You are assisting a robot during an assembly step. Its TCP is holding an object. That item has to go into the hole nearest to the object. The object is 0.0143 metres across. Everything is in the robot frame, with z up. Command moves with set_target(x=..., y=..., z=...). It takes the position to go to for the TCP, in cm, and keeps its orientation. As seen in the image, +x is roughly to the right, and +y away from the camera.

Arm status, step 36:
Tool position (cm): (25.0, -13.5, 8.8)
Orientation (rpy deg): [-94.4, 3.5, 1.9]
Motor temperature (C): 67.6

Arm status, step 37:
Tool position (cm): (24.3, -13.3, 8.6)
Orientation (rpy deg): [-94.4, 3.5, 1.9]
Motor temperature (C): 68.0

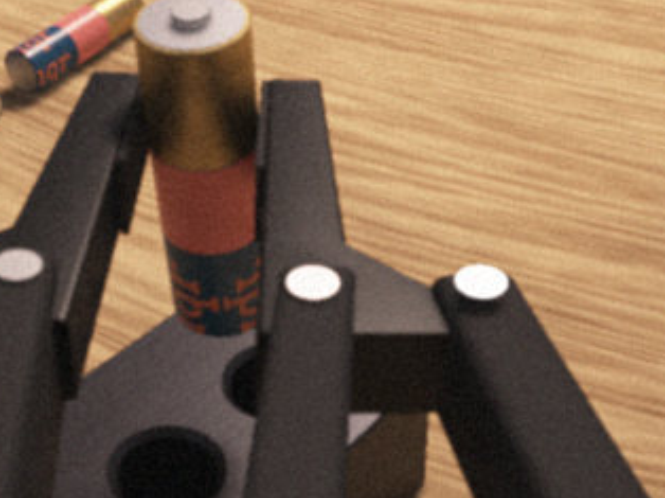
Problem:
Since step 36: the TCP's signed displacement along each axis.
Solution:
(-0.7, 0.2, -0.2)
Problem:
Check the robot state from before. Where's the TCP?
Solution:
(24.3, -13.3, 8.6)
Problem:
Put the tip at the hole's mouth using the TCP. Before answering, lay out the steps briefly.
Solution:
Now at (24.3, -13.3, 8.6)
Move by (0.7, 0.3, -2.1)
x: 24.3 + 0.7 = 25.0
y: -13.3 + 0.3 = -13.0
z: 8.6 - 2.1 = 6.5
So: set_target(x=25.0, y=-13.0, z=6.5)
